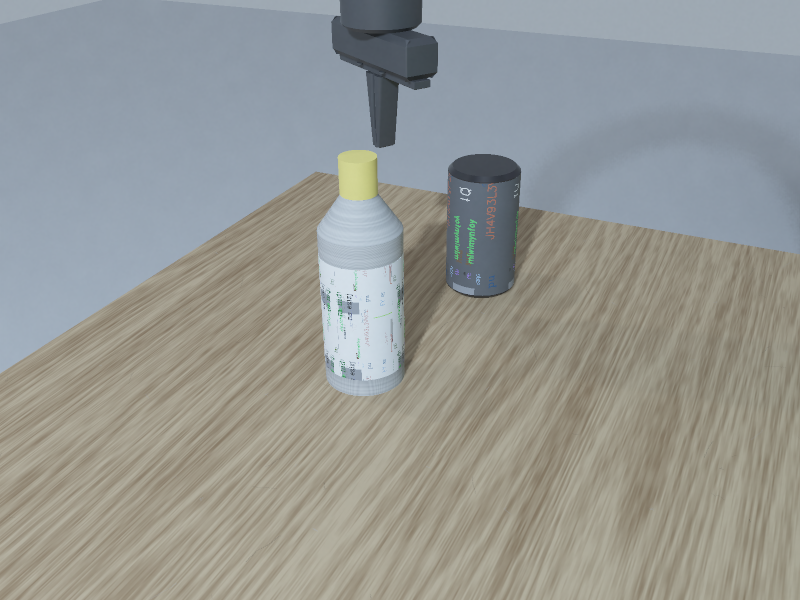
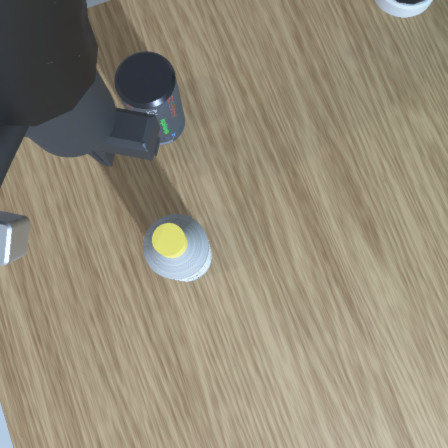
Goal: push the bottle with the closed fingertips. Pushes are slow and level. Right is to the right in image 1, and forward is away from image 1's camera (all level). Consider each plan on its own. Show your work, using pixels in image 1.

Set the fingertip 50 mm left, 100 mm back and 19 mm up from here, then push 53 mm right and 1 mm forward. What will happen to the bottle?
Center of mass: (362, 291)
Path: (311, 166) to (386, 165)
The push is 178 mm up, and the edge of the base is 32 mm past the center of mass.
Tipping takes table friction over about 0.2, and most tables have more.
Answer: It starts to tip over.

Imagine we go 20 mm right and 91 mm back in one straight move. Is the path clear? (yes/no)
Path of the gripper's tip: (384, 145) to (408, 186)
Height above the table: 159 mm to 159 mm
Nothing is in the way.
Answer: yes
